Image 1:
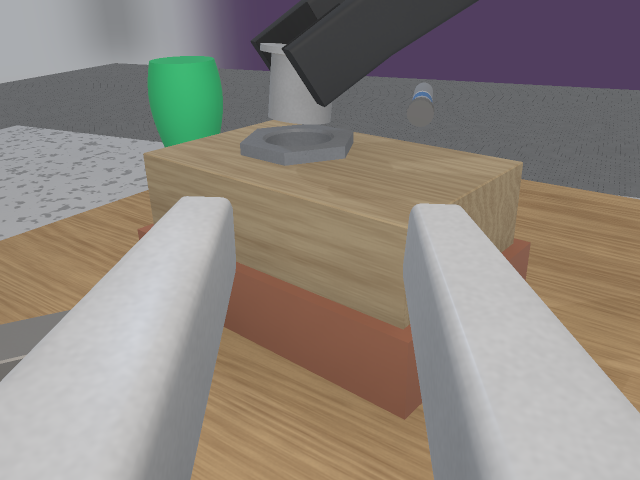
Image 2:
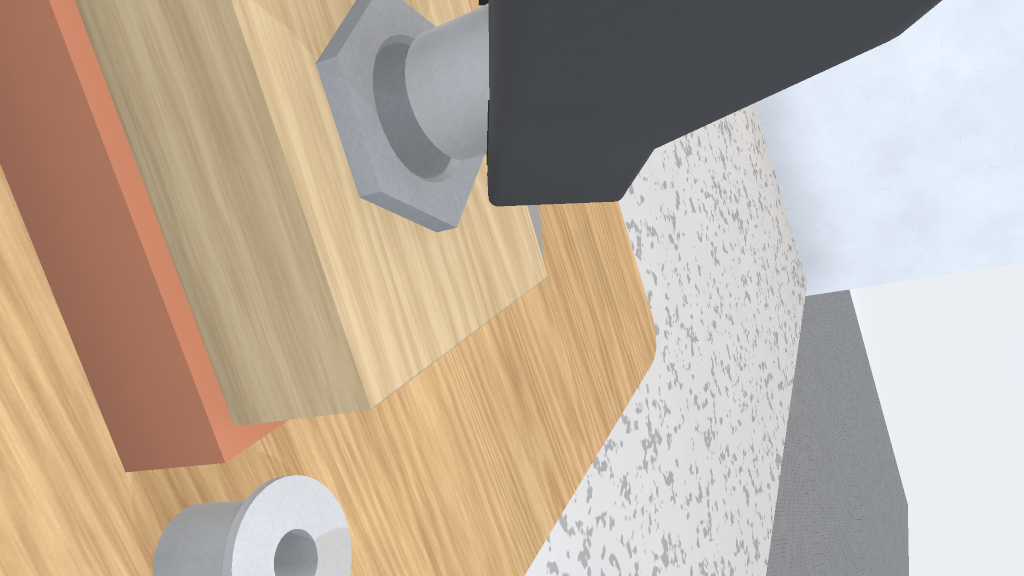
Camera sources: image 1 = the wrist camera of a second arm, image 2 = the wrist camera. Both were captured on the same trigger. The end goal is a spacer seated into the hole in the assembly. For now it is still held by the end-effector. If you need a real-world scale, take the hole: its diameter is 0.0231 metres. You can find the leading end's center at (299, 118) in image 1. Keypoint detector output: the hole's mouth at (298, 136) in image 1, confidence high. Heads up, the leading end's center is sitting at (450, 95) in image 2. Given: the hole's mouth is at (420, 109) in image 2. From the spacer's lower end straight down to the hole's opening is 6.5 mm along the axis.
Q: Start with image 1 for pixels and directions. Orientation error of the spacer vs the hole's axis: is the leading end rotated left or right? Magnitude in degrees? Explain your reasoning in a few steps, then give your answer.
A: Leading end at (299, 118)
10 mm back along its center line: (301, 88)
If it were straight, that would be at (298, 89)
The difference has a component of 3.3 px right
At about 2.95 px/mm, that's 3.3 / 2.95 = 1.1 mm
Its rear end leans asin(1.1 / 10) = 6° that way, so its leading end points left
Final answer: left, 6 deg

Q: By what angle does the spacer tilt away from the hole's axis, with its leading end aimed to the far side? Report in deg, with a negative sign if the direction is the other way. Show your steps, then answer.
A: If it were straight, the spacer would be seen about 78° from end-on
It's seen about 81° from end-on
Its rear end leans 81 - 78 = 3° to the far side, so its leading end points to the near side
Final answer: -3

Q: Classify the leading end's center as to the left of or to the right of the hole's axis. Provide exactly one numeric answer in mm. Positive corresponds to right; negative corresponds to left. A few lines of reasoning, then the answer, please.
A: Leading end at (299, 118), hole at (298, 136)
Gap along the axis ≈ 6.5 mm
Pushed straight in, it lands at (300, 136)
Its miss has a component of 1.6 px right
Scale that way ≈ 2.86 px/mm
Offset = 1.6 / 2.86 = 0.6 mm
Final answer: 0.6
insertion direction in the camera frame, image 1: [0.02, 0.91, 0.41]
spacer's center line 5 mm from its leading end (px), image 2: (474, 86)
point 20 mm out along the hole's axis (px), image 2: (524, 76)
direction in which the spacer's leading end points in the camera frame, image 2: [-0.80, 0.17, 0.58]
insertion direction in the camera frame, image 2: [-0.87, 0.16, 0.47]
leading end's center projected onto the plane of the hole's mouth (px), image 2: (418, 106)

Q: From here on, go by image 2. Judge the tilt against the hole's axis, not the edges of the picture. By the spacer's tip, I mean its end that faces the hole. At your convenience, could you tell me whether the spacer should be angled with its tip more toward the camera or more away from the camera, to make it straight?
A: Toward

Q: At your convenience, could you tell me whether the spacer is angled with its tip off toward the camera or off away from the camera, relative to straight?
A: Away
